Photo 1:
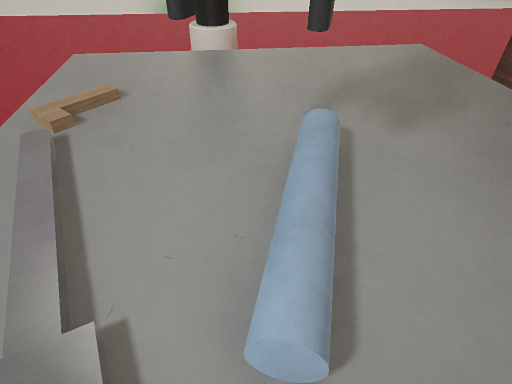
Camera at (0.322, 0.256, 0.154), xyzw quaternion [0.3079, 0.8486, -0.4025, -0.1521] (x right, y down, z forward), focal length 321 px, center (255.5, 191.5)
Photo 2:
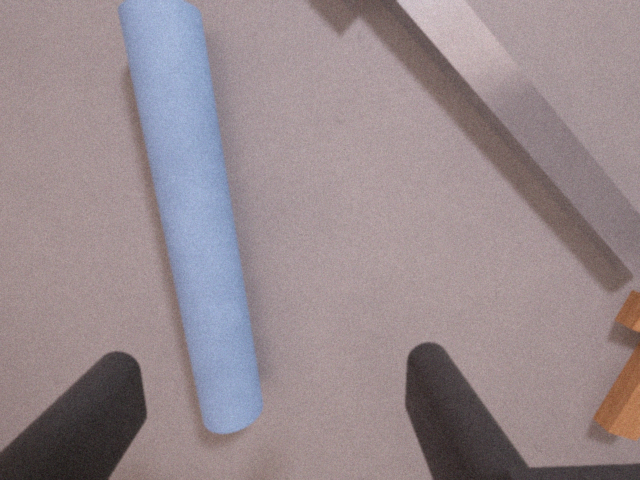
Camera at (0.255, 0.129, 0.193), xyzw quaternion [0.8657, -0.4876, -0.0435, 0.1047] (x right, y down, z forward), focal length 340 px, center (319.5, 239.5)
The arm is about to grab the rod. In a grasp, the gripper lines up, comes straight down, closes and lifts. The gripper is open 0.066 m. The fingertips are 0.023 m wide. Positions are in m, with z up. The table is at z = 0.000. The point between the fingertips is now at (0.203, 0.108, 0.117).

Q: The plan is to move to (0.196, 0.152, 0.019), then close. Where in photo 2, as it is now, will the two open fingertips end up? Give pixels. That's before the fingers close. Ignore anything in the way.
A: (150, 238) and (278, 235)

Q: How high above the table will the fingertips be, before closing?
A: 0.019 m

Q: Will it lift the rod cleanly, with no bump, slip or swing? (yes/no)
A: yes
